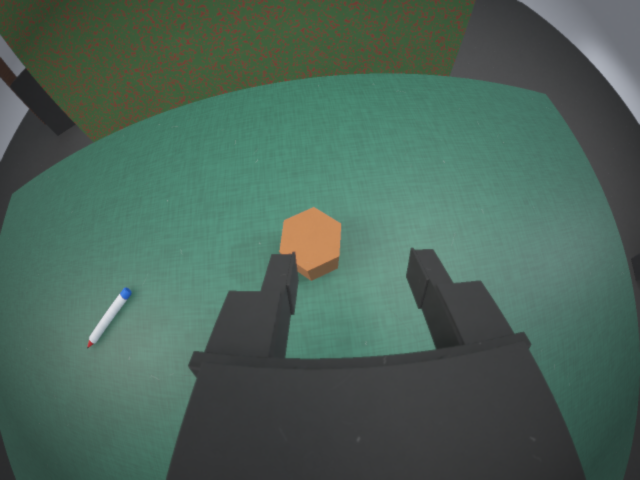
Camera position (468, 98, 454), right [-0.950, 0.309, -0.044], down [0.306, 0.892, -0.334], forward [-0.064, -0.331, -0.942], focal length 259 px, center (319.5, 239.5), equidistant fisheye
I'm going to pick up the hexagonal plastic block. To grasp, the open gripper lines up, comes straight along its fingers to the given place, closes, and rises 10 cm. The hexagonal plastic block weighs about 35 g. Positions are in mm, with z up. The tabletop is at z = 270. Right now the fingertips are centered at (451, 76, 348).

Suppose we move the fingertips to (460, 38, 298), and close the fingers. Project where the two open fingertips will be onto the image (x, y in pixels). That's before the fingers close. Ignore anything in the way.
(277, 234) and (350, 232)

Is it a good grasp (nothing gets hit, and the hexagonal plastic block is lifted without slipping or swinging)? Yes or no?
Yes

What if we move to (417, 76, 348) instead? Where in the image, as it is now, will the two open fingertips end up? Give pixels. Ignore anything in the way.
(372, 241) and (467, 238)

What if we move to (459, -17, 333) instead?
(249, 139) and (323, 134)
